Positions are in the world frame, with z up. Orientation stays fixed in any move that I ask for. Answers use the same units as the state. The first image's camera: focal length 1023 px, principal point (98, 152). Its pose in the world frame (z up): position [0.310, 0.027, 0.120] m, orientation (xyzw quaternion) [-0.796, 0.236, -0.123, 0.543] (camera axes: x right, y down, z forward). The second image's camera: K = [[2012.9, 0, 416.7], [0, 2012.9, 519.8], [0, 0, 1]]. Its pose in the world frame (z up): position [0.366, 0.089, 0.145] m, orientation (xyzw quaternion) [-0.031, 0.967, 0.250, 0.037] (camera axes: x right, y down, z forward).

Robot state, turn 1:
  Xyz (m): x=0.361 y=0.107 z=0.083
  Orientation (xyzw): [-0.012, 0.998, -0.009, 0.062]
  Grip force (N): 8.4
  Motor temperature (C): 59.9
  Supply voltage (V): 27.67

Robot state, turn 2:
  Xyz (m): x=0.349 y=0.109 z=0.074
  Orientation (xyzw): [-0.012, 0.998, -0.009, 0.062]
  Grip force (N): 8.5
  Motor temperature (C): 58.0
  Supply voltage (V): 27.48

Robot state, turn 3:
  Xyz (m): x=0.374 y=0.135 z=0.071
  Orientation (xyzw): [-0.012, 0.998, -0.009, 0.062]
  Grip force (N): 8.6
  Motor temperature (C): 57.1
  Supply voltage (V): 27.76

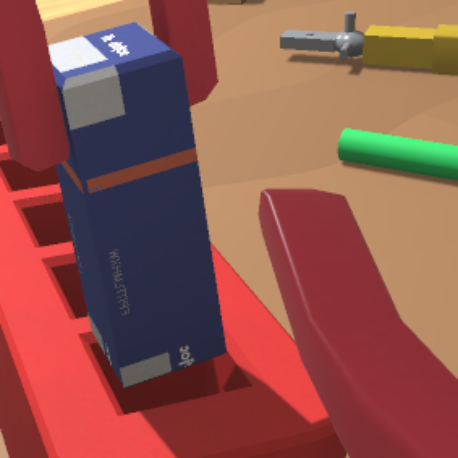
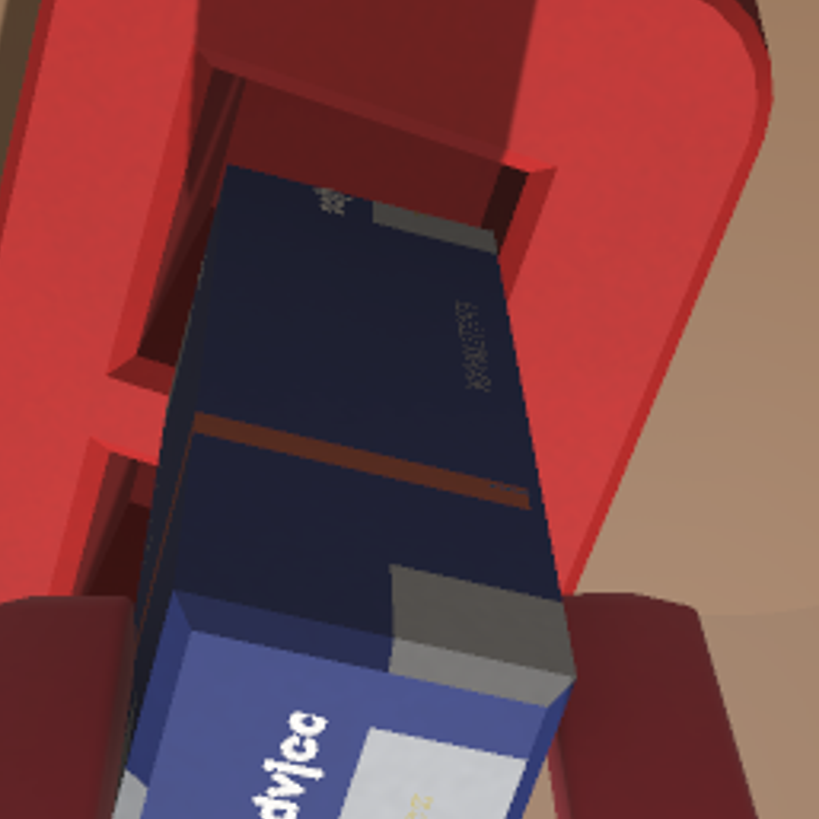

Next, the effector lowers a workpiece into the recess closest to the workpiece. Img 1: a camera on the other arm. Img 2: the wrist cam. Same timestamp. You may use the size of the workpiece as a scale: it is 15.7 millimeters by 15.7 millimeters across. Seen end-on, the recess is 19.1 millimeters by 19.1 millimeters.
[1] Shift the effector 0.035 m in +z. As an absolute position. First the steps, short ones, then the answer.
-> Now at x=0.374 y=0.135 z=0.071
Move by x=0.000 y=0.000 z=0.035
x: 0.374 + 0.000 = 0.374
y: 0.135 + 0.000 = 0.135
z: 0.071 + 0.035 = 0.106
Final answer: x=0.374 y=0.135 z=0.106
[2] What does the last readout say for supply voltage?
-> 27.76 V
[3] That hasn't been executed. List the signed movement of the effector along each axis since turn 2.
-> x=0.025 y=0.026 z=-0.003
